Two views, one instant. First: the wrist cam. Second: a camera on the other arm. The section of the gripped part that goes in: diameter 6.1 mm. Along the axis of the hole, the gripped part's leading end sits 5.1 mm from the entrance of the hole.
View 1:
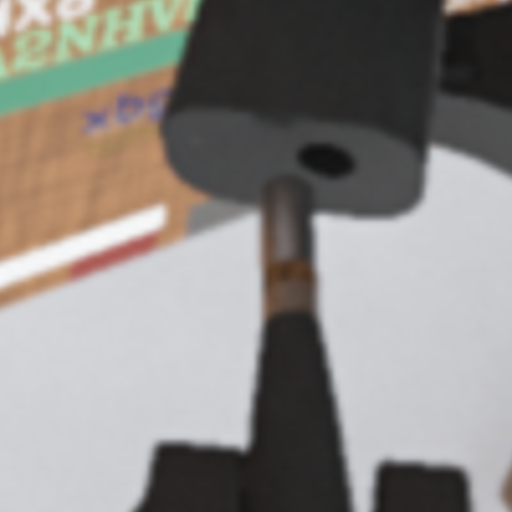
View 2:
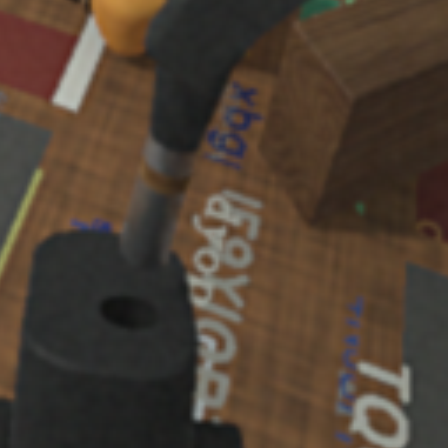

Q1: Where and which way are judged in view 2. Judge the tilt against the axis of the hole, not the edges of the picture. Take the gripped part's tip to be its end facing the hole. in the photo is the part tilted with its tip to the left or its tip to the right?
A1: left
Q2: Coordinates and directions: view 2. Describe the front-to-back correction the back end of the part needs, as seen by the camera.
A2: Leaning away from the camera
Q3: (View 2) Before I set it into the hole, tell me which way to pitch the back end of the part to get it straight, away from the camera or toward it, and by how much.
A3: Away from the camera by 13°
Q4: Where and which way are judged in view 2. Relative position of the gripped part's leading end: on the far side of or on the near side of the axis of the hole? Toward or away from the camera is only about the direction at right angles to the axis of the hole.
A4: far side
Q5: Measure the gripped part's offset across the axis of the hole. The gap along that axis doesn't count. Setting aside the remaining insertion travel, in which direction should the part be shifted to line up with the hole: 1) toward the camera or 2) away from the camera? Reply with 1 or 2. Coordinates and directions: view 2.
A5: 1
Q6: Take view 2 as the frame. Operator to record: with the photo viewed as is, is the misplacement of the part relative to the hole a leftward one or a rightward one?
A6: Rightward
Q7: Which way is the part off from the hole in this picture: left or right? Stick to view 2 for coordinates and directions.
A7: right
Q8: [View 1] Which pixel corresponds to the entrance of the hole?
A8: (326, 160)
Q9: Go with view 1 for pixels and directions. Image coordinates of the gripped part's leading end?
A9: (286, 192)
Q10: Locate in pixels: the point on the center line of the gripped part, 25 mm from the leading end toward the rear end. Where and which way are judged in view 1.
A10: (295, 429)
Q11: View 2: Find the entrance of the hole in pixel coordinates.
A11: (128, 311)
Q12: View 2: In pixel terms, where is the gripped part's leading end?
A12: (143, 252)
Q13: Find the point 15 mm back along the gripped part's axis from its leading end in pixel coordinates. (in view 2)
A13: (173, 140)
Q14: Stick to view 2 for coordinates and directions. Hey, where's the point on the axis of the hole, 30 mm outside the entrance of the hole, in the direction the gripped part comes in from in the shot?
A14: (151, 45)
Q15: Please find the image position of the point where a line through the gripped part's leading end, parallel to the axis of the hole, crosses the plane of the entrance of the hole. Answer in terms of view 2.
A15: (139, 296)
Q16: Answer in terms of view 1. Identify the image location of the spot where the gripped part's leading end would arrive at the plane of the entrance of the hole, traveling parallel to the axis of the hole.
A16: (295, 150)
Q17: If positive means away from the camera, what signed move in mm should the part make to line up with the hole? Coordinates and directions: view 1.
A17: +0.8 mm
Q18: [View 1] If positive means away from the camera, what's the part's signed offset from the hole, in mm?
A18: -0.8 mm
